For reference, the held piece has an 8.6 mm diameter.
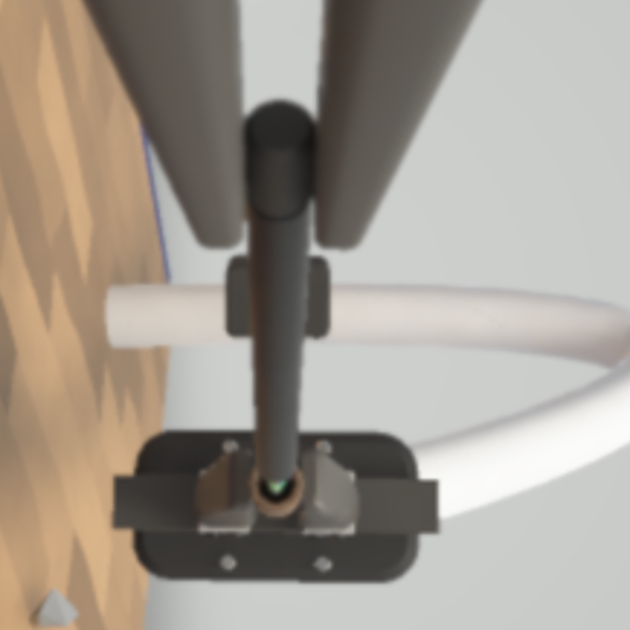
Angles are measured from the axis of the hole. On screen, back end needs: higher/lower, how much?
Lower, 12.3°
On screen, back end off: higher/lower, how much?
Higher, 12.3°
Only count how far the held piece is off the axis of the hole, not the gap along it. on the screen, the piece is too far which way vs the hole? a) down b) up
a
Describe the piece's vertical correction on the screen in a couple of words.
Move it up
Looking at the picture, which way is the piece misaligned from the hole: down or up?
Down
